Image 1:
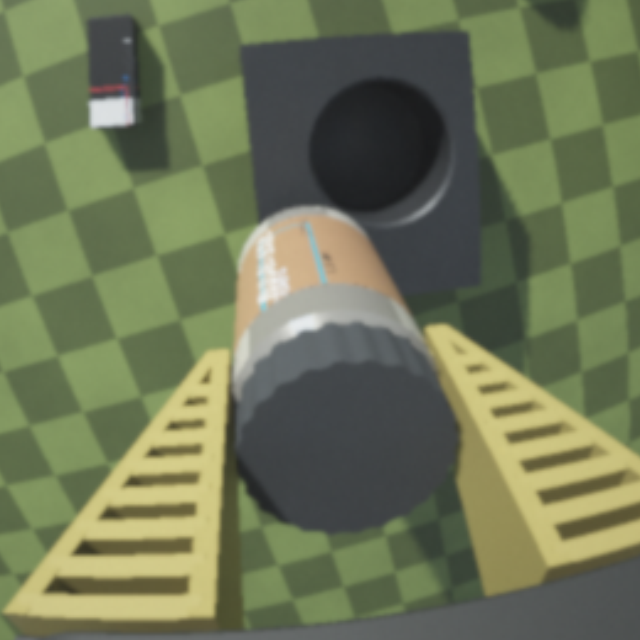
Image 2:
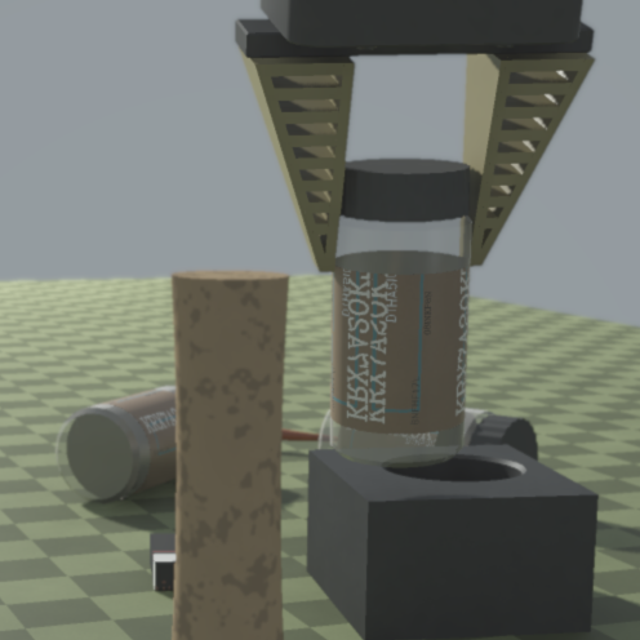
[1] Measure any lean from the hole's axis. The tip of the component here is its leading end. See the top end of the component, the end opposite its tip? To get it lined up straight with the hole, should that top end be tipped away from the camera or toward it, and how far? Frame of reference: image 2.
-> Away from the camera, 6 degrees.
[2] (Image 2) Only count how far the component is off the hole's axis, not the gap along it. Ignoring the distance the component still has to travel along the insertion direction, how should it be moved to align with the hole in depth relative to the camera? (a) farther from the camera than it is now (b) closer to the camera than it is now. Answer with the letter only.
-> a
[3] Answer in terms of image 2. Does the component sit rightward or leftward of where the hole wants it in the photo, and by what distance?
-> Leftward, 16.1 mm
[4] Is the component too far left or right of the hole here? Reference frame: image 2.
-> left
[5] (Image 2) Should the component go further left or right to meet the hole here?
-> right
